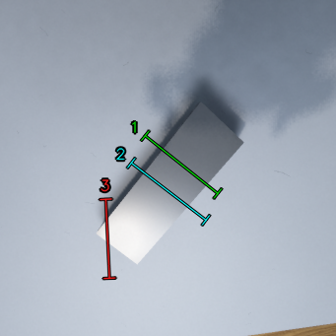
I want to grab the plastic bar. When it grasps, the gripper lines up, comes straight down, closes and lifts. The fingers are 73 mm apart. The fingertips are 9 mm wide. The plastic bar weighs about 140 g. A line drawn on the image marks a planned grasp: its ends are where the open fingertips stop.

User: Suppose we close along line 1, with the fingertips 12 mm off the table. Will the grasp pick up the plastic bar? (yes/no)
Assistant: yes
